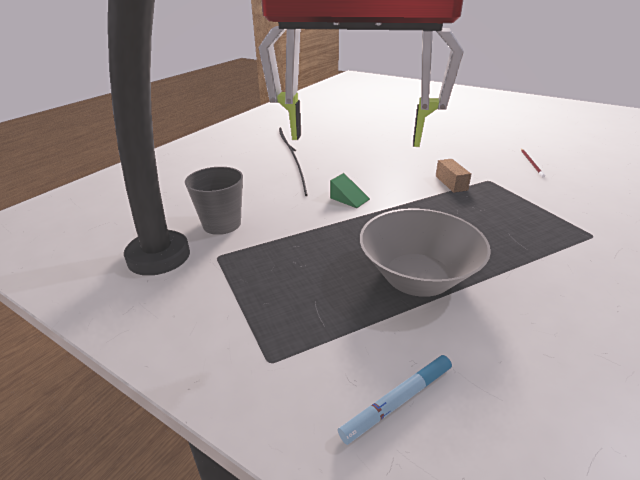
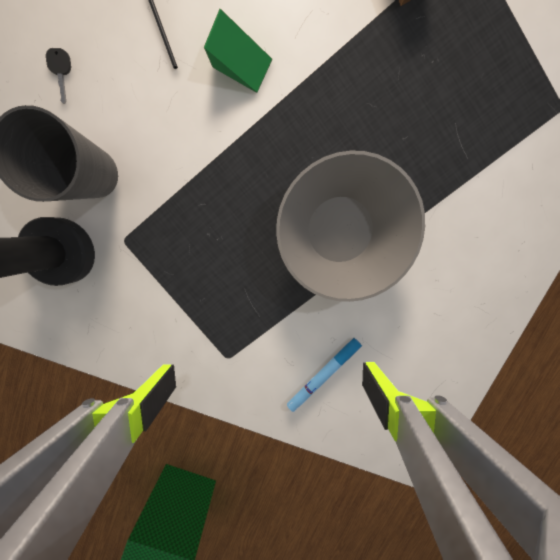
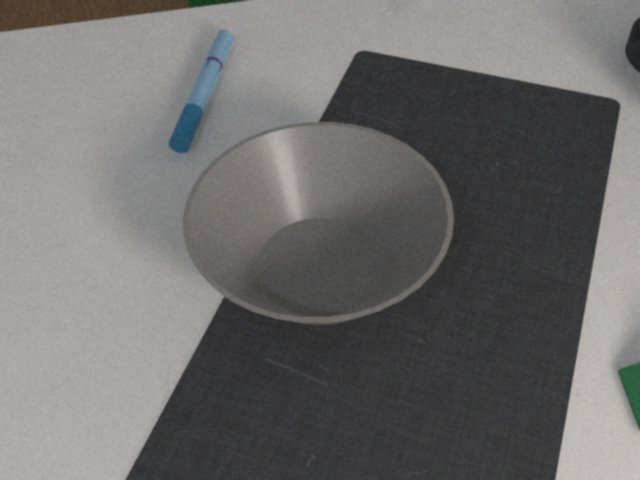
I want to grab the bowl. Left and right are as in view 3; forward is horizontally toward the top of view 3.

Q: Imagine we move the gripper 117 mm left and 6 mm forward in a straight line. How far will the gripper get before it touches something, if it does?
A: All the way
